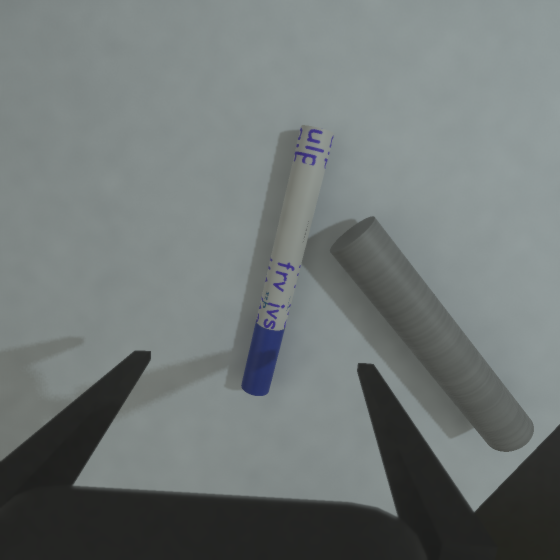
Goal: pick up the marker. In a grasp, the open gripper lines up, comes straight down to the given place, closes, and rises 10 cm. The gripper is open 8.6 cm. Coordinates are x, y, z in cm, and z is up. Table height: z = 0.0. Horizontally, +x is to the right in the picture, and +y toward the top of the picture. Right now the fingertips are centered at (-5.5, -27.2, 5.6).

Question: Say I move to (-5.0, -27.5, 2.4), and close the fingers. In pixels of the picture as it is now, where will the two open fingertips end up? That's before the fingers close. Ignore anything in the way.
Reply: (184, 331) and (356, 341)

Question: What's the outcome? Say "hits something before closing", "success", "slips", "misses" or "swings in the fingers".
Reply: misses
